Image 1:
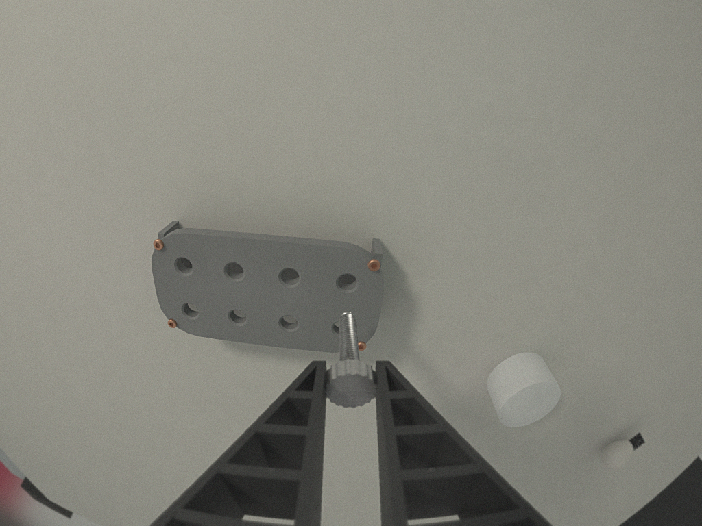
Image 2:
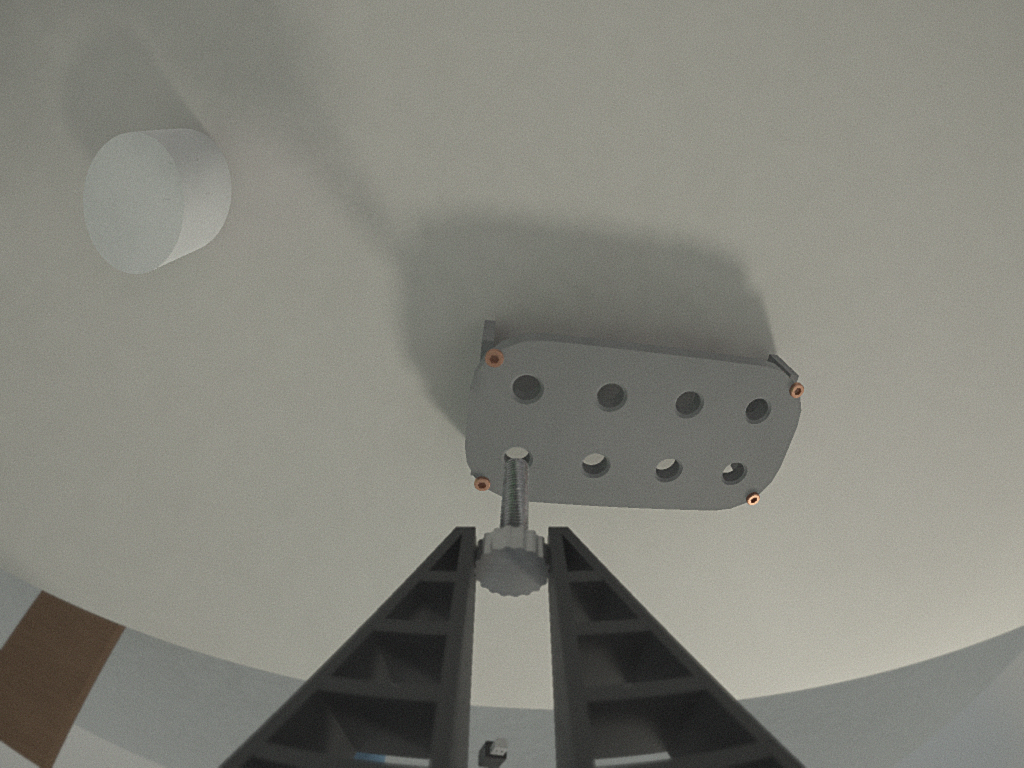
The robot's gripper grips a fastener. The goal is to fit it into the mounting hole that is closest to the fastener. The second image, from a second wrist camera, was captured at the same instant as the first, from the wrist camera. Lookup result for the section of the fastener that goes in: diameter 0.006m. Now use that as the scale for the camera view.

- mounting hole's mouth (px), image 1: (347, 283)
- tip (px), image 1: (347, 318)
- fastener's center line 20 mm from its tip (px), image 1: (349, 357)
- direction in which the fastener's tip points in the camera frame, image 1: [-0.04, -0.45, 0.89]
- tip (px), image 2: (516, 467)
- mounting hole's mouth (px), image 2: (517, 459)
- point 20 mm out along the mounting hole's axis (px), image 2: (517, 508)
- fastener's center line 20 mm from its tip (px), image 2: (514, 523)
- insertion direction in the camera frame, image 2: [0.00, -0.45, 0.89]
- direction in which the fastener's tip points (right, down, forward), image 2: [0.04, -0.45, 0.89]
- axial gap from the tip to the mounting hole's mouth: 13 mm
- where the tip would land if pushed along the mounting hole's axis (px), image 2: (516, 438)
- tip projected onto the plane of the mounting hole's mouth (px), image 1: (347, 298)
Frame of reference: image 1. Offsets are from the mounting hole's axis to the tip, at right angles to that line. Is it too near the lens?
No
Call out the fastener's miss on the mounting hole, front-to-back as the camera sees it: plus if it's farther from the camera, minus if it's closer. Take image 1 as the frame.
+7 mm
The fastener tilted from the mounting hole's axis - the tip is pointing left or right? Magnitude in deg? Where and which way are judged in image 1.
2° left
